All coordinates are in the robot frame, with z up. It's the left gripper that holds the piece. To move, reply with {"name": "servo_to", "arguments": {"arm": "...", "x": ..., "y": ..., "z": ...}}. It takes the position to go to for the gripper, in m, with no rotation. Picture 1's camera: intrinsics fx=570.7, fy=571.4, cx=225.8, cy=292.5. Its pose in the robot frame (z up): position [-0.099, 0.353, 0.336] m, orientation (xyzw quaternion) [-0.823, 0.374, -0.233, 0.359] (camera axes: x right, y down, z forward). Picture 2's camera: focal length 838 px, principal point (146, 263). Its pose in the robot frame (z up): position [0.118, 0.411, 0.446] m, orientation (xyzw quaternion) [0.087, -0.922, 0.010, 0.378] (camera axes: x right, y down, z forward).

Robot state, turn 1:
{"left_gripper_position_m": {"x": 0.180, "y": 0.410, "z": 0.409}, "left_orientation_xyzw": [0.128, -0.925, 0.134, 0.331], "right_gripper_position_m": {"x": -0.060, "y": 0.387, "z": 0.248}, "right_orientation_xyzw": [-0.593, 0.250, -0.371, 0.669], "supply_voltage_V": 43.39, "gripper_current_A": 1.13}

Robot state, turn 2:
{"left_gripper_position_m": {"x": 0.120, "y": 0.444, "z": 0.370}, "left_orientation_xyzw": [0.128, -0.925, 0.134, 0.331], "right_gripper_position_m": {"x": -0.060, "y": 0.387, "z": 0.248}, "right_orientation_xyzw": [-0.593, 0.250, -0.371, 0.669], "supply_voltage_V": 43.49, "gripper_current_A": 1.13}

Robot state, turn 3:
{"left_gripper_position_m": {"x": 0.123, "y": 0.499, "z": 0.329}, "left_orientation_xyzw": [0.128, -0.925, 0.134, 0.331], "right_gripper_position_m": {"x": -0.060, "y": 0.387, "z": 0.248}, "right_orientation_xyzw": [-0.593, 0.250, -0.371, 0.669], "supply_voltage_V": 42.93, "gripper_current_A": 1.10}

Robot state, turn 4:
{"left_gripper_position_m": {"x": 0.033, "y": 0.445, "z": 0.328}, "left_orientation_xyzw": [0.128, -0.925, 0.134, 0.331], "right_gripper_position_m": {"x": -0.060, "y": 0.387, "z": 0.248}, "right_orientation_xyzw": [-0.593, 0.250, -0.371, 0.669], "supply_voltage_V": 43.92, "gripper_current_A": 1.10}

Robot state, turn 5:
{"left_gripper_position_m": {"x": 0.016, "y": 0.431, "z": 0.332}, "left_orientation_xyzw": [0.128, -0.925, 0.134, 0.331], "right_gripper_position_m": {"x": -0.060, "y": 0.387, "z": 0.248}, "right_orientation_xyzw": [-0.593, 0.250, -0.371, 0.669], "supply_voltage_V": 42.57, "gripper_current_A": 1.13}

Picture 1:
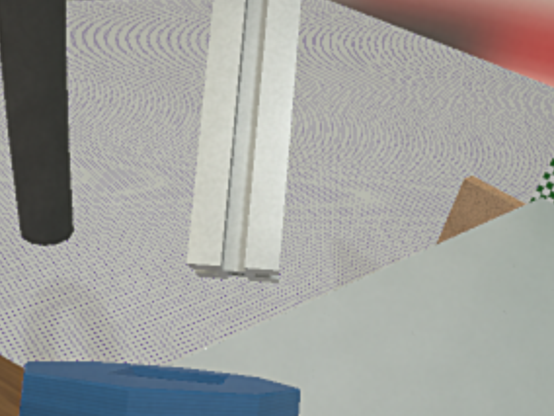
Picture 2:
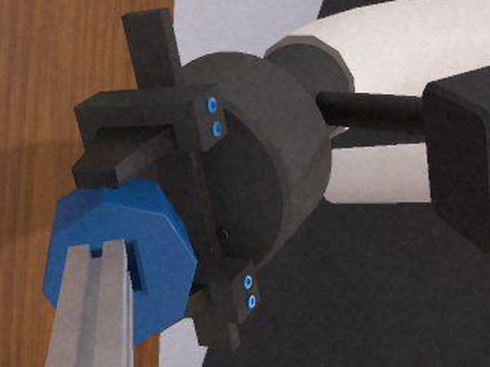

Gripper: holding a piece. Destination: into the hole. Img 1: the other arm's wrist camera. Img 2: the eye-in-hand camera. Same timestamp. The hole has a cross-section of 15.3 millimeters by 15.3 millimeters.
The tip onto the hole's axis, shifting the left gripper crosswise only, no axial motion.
{"name": "servo_to", "arguments": {"arm": "left", "x": 0.010, "y": 0.438, "z": 0.333}}
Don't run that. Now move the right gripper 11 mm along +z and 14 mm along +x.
{"name": "servo_to", "arguments": {"arm": "right", "x": -0.046, "y": 0.387, "z": 0.259}}
